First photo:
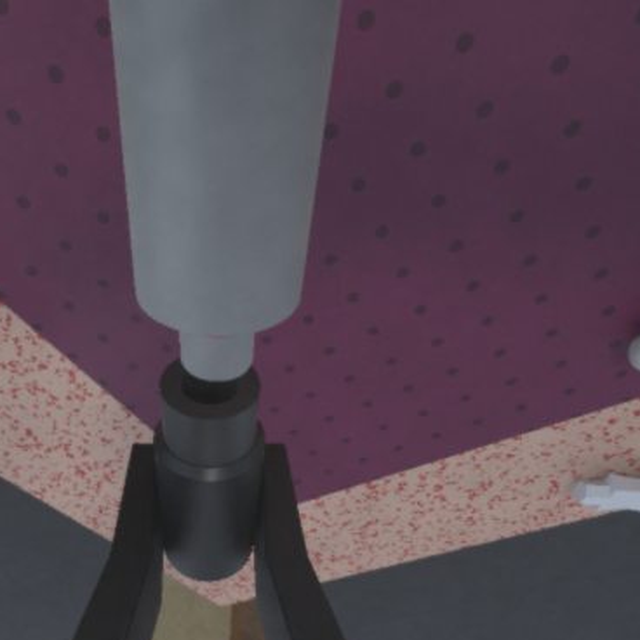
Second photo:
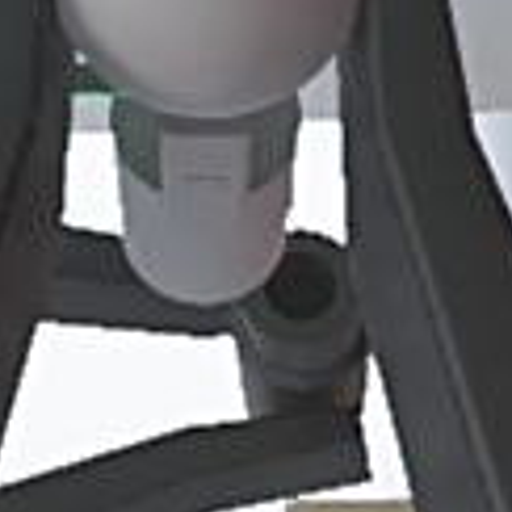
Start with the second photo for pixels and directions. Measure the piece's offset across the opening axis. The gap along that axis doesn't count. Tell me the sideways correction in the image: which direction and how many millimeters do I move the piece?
Right, 9.4 mm
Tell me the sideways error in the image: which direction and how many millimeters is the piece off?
Left, 9.4 mm
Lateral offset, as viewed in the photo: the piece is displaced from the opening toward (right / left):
Left
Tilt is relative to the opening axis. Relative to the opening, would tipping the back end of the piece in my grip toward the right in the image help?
No
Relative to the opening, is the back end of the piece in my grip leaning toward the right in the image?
Yes
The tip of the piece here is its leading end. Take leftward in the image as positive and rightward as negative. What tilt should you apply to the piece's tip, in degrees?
-4.4°
